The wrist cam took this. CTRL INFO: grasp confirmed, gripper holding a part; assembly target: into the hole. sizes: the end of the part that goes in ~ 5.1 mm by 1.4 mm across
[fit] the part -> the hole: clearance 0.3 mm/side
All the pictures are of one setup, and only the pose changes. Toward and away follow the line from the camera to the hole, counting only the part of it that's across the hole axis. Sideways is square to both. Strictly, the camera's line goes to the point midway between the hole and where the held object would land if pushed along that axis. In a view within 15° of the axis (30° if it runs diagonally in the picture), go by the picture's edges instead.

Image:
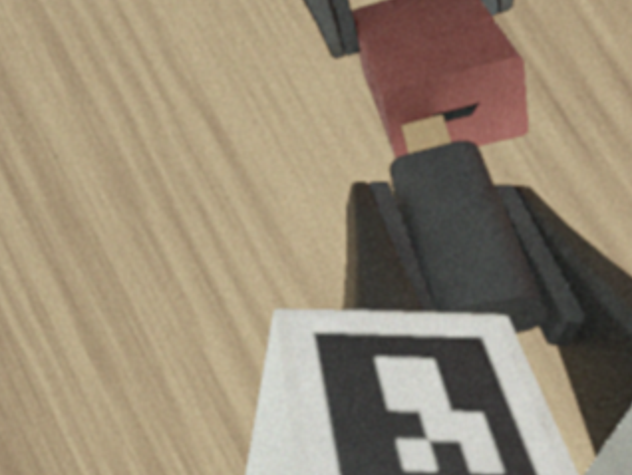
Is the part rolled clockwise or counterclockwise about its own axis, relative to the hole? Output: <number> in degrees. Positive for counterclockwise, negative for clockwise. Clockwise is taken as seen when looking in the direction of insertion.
5
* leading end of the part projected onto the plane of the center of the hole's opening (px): [421, 121]
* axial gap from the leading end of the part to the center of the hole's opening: 0.6 mm

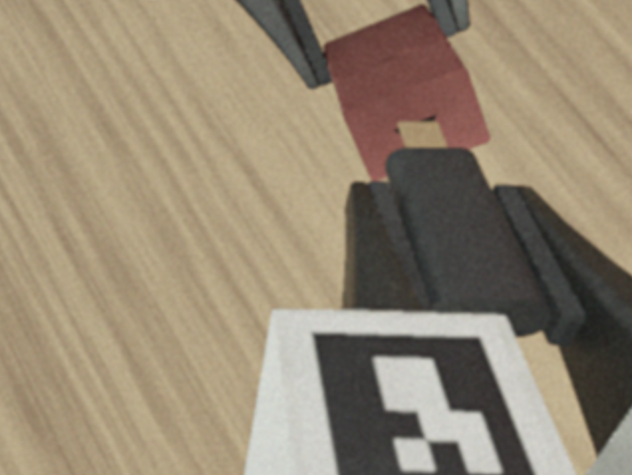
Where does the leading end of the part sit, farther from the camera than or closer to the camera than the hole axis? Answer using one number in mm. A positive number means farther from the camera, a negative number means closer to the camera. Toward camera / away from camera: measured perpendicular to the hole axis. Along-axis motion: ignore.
-3.8
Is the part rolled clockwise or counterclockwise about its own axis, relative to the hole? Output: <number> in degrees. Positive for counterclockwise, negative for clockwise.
-24
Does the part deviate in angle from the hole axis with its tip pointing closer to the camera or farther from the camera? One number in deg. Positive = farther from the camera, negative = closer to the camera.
-3
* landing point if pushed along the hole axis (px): [407, 107]
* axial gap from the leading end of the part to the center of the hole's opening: 5.1 mm

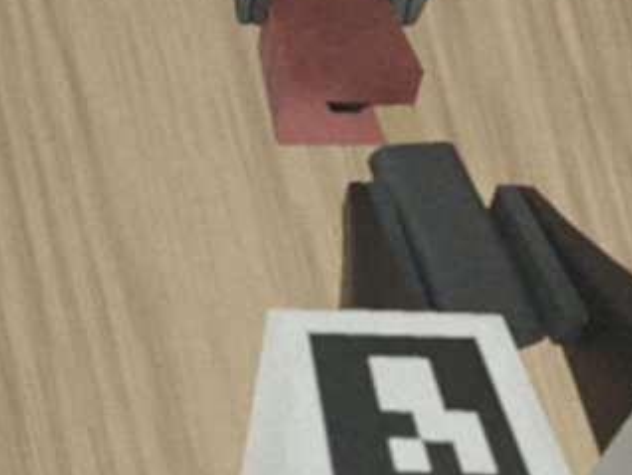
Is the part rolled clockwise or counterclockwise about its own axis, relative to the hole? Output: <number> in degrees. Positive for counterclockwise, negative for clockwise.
0
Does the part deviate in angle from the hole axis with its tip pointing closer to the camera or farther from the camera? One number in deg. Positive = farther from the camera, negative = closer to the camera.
-9
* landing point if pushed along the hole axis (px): [389, 106]
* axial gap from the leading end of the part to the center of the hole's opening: 0.5 mm

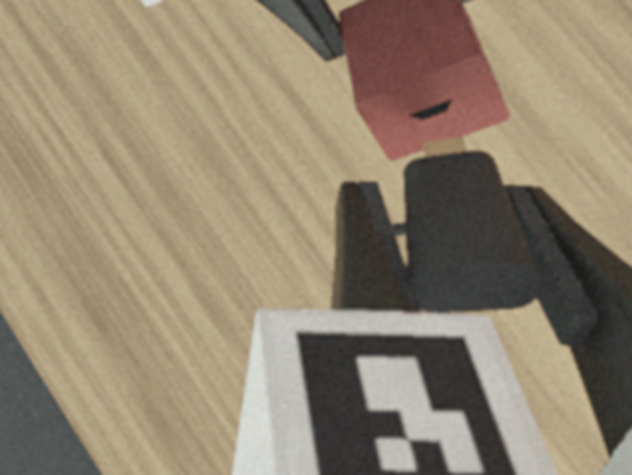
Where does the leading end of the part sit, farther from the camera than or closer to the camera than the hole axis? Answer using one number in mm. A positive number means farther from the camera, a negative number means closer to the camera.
1.5
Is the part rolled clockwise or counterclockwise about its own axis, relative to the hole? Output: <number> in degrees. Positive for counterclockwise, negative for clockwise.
-14
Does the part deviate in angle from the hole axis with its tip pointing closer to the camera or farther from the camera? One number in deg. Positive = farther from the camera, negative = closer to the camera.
21
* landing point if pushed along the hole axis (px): [435, 118]
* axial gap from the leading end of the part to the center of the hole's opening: 5.1 mm

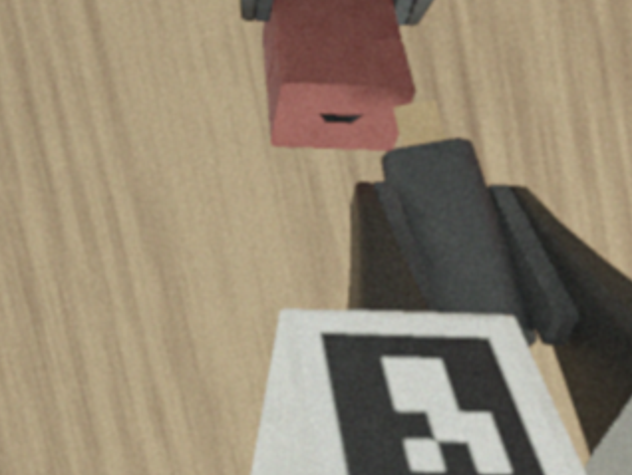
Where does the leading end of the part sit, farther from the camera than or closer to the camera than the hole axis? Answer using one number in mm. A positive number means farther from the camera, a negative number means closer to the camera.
-1.2
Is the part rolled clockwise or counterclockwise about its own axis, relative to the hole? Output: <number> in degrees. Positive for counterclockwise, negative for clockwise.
20
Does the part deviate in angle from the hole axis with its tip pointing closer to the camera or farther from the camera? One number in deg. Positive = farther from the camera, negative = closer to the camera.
0
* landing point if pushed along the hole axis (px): [412, 98]
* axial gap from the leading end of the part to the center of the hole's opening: 1.5 mm

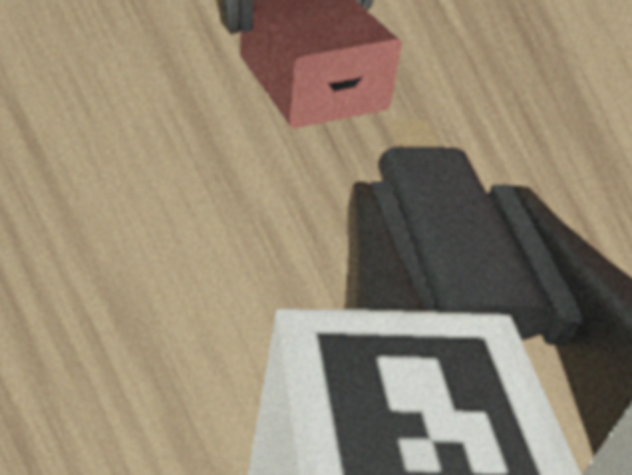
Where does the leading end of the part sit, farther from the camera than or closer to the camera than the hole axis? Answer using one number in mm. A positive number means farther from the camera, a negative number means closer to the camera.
-3.6
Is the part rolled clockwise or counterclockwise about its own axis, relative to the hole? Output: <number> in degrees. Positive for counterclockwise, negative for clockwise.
-3
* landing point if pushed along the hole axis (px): [346, 60]
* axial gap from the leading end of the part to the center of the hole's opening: 16.9 mm

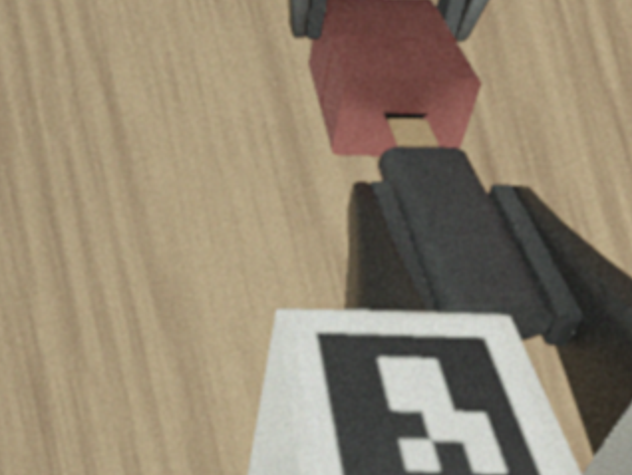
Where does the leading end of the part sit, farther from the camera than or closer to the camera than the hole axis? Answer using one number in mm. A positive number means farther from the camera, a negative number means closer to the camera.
0.0
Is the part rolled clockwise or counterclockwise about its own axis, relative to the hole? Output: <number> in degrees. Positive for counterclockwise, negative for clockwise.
0
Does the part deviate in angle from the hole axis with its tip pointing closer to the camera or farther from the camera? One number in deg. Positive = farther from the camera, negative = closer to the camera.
0
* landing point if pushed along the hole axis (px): [403, 118]
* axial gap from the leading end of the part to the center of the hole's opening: 1.0 mm

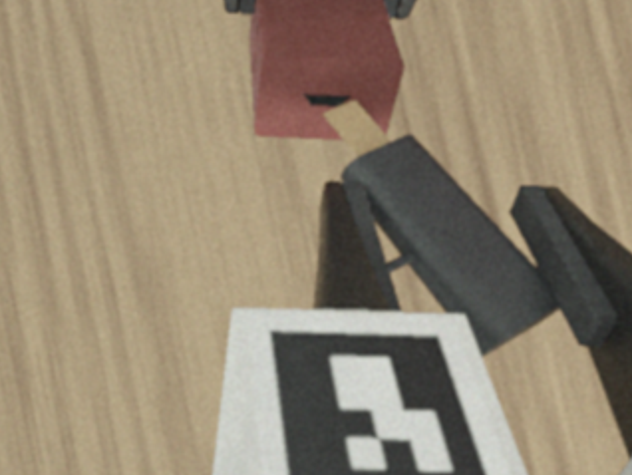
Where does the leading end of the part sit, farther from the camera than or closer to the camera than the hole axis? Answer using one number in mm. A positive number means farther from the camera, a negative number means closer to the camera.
0.8
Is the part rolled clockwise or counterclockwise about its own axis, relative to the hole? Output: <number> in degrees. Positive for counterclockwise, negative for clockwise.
-1
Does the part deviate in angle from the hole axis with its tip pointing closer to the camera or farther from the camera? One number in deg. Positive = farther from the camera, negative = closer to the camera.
-24
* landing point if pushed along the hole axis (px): [336, 103]
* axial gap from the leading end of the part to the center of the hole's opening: 1.3 mm
